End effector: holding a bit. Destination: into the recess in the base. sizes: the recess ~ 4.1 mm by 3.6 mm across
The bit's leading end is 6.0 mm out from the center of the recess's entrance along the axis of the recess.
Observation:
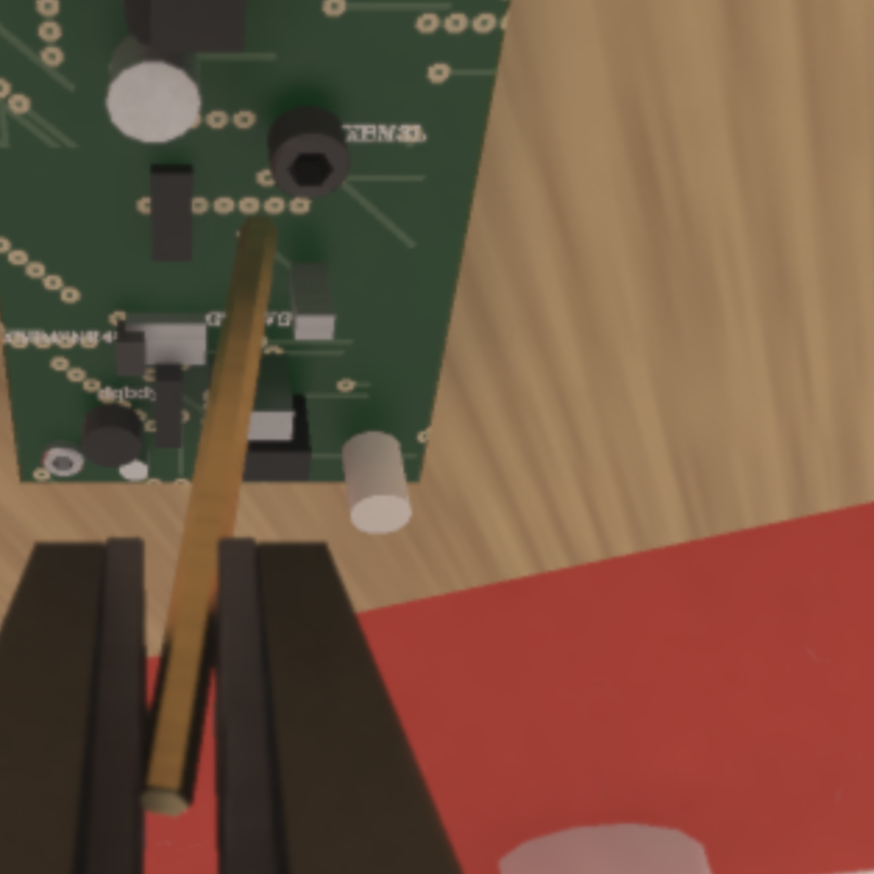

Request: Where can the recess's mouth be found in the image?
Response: [310, 169]
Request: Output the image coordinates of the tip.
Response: [259, 227]
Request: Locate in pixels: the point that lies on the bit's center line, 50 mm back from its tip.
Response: [163, 801]
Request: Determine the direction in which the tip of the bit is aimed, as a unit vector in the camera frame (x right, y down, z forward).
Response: [0.15, -0.62, 0.77]
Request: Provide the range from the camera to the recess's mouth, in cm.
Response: 10.7 cm
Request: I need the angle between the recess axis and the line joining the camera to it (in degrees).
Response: 35.4°
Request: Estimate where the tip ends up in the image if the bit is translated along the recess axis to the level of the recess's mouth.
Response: [256, 186]
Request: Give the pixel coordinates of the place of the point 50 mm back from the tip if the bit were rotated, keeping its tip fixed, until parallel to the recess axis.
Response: [307, 811]
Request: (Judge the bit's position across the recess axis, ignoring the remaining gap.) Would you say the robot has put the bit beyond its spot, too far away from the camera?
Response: Yes
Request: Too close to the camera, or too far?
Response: Too far.
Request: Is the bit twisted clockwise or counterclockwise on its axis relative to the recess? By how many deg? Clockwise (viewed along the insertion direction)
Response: 0.0°
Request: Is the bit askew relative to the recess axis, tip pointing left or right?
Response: Right
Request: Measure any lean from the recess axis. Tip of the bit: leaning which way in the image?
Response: Right
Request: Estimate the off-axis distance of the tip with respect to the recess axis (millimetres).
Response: 5 mm
